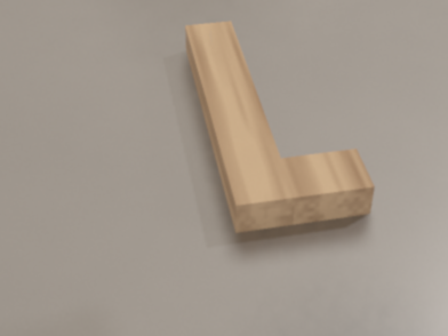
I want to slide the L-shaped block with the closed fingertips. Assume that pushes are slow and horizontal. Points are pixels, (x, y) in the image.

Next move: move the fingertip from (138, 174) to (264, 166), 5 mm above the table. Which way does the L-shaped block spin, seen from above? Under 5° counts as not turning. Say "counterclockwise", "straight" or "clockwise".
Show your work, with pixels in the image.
In the image, it goes mostly right.
The center of mass is at (250, 127).
The push's line passes below the center of mass.
Pushing right, below the center of mass, turns it counterclockwise.
Answer: counterclockwise
